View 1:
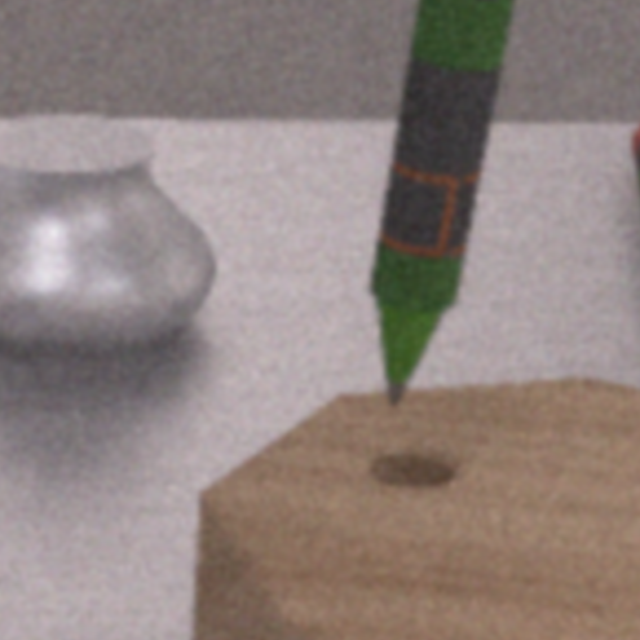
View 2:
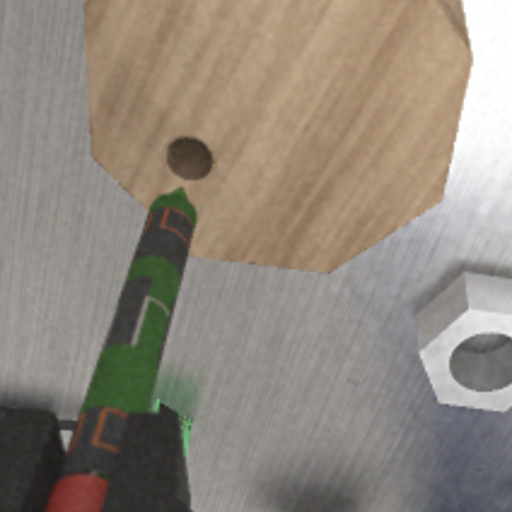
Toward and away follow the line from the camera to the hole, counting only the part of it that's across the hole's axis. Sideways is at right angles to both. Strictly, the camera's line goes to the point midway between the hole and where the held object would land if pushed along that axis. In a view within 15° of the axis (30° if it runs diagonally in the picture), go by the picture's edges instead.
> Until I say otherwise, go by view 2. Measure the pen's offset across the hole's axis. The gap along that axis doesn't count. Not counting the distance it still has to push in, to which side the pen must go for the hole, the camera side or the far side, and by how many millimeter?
To the camera side, 3 mm.
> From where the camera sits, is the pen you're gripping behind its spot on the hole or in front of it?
Behind
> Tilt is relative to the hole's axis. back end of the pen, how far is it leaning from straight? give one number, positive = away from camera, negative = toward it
-5°
